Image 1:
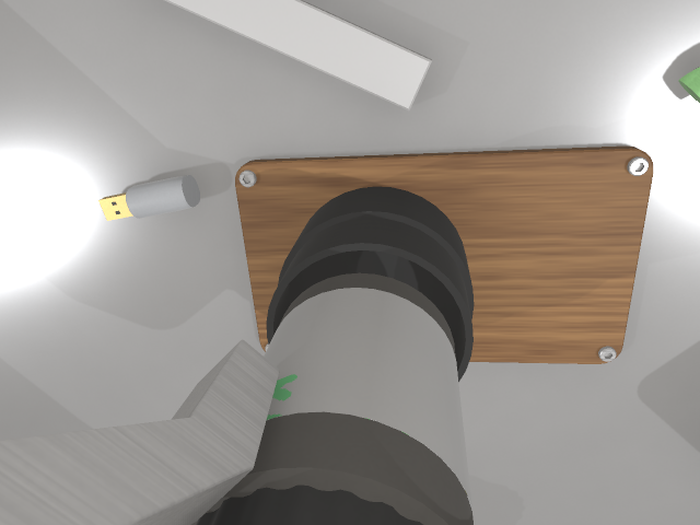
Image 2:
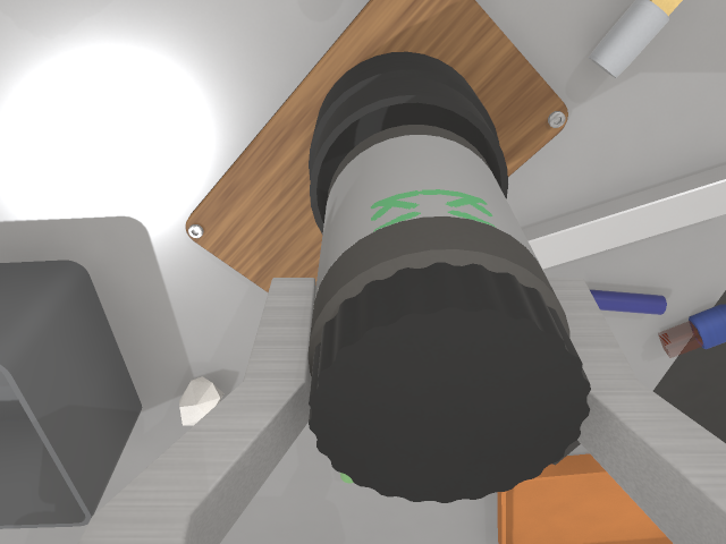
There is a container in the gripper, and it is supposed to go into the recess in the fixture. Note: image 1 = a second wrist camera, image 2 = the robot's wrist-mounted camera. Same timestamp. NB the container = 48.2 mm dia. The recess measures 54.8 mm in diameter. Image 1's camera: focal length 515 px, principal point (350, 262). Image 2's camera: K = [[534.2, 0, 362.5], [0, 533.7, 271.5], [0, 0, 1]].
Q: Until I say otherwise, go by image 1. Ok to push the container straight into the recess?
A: Yes. It's lined up and straight, so push it straight in.
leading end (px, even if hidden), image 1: (365, 349)
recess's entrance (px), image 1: (367, 339)
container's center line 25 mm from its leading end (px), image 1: (354, 410)
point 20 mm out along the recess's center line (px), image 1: (359, 382)
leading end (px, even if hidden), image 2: (410, 204)
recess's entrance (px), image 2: (408, 195)
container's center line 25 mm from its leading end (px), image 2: (418, 248)
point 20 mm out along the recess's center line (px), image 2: (413, 227)
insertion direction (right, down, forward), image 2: [0.00, -0.55, 0.84]
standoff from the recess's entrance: 5.8 mm
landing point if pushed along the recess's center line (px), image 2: (409, 196)
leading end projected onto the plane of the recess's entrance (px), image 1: (367, 338)
